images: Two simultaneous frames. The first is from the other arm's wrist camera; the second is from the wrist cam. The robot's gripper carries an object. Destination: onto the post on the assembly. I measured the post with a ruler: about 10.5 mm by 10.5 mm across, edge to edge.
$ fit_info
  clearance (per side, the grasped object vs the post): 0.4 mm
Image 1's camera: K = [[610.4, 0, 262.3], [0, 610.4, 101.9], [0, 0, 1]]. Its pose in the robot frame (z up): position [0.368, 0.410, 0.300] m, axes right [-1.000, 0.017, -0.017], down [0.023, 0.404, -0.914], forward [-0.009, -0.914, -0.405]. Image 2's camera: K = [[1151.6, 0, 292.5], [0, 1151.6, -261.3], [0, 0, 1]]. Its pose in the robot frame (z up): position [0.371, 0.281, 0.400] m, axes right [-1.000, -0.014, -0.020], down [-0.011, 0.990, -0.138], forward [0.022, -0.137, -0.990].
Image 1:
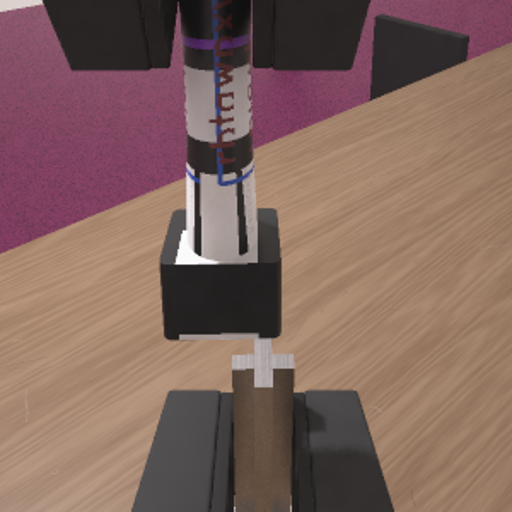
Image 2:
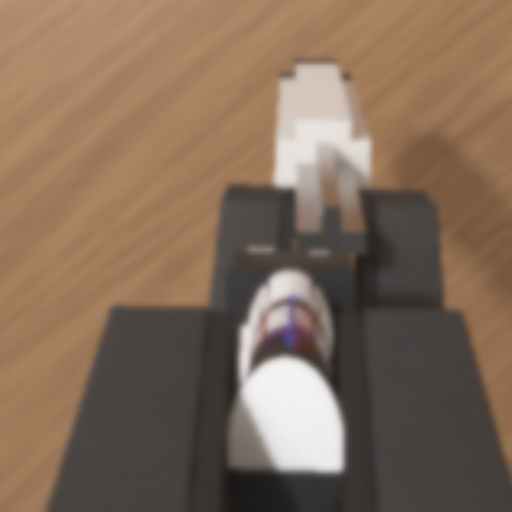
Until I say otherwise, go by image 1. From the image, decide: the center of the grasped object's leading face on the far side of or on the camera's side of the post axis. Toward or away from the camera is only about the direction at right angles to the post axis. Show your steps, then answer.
Image 1: leading end at (224, 305), post at (263, 361)
Image 2: leading end at (291, 316), post at (331, 242)
Let g be the gap along the axis, d the offset away from image 1's camera, and s the offset to the right in image 1
s ≈ -6.0 mm
In image 1 it looks 7.8 mm out along the axis: 0.68 g + 0.73 d + 0.03 s = 7.8
In image 2 it looks 8.5 mm out along the axis: 0.27 g - 0.96 d + 0.1 s = 8.5
Solving: g = 16.8 mm, d = -4.7 mm
So: Camera's side
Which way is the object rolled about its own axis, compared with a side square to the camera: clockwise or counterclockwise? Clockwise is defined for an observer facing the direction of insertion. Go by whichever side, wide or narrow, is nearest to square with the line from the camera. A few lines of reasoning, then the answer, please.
Across its leading end, its midline runs from (170, 306) to (279, 304)
Square to the camera, that would run from (170, 308) to (278, 302)
So it's rolled about 4° clockwise
So: Clockwise
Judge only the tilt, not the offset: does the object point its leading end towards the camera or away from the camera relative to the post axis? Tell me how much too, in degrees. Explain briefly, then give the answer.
If it were straight, the object would be seen about 48° from end-on
It's seen about 55° from end-on
Its rear end leans 55 - 48 = 7° away from the camera, so its leading end points towards the camera
So: Towards, 7°
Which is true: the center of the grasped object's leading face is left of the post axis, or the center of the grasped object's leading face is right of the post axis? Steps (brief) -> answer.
Leading end at (224, 305), post at (263, 361)
Gap along the axis ≈ 16.8 mm
Pushed straight on, it lands at (227, 385)
Its miss has a component of 36.2 px left
Scale that way ≈ 5.98 px/mm
Offset = 36.2 / 5.98 = 6.1 mm
So: Left
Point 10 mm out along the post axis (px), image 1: (263, 316)
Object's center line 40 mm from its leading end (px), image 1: (216, 46)
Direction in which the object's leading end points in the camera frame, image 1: [0.01, 0.96, 0.28]
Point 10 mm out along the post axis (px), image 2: (333, 263)
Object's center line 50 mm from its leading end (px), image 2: (285, 430)
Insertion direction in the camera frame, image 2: [0.00, 0.14, 0.99]
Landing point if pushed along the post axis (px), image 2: (291, 276)
